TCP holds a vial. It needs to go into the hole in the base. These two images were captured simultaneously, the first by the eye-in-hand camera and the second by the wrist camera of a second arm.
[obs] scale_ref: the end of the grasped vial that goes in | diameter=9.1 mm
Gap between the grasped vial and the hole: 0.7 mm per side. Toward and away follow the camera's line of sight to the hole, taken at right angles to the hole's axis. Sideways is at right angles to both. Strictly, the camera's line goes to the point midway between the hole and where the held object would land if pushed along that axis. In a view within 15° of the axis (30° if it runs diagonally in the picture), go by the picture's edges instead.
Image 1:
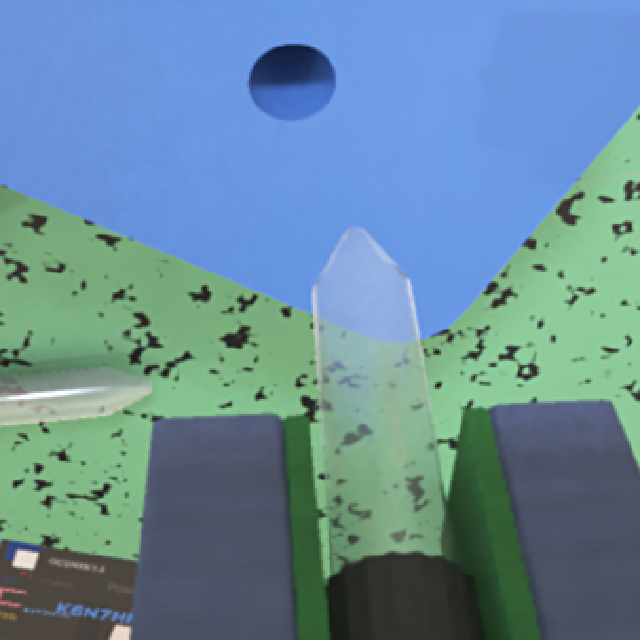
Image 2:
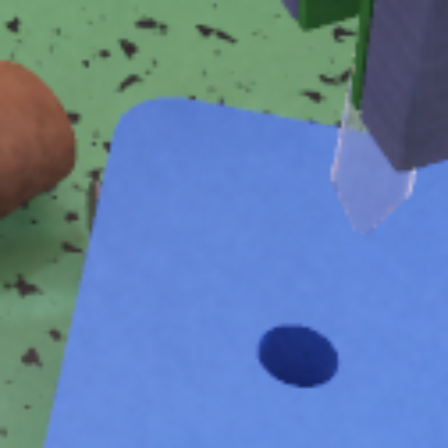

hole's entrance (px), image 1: (292, 82)
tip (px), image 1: (355, 236)
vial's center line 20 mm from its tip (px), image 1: (373, 394)
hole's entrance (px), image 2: (297, 355)
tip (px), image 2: (361, 226)
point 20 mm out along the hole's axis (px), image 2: (329, 256)
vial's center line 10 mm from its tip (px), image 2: (374, 169)
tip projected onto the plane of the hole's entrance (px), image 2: (311, 379)
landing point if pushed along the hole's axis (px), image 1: (326, 81)

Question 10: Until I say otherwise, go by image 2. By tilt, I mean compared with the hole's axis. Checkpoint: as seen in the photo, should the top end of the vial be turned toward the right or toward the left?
right

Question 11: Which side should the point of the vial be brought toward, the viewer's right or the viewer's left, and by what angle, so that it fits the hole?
The viewer's left, 4°

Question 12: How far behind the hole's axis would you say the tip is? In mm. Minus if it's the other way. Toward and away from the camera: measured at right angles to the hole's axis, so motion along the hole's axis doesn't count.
-3.1

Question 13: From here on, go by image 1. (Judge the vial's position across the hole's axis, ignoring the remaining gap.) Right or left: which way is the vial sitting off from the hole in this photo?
right

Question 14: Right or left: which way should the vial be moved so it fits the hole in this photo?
left
